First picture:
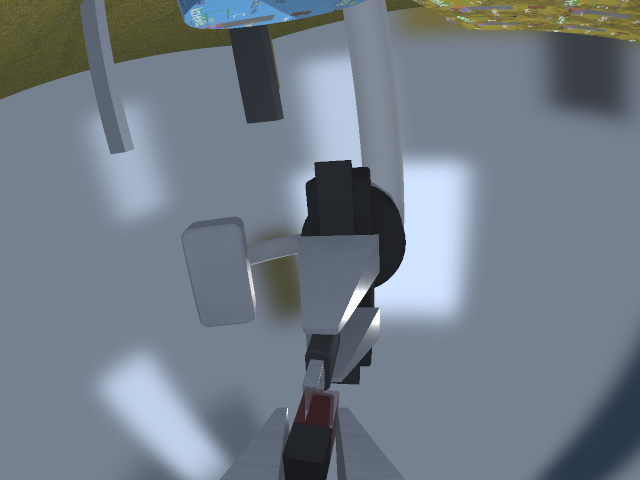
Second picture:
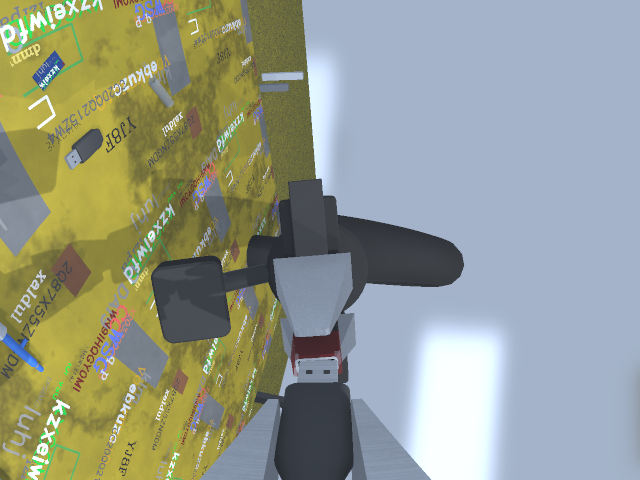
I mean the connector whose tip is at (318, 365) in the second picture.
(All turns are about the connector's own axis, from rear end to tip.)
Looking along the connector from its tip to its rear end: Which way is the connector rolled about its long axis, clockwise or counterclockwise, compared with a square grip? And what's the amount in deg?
3.2 deg clockwise
